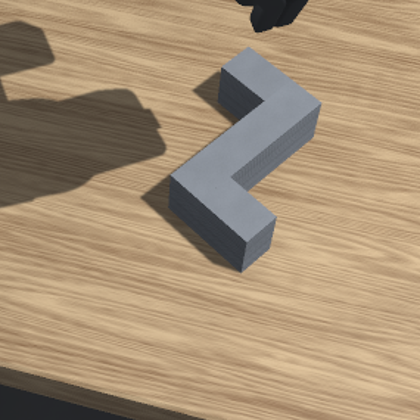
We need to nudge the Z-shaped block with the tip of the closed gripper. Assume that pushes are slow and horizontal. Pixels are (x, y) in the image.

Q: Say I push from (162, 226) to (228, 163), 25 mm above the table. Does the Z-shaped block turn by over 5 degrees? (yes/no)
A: no
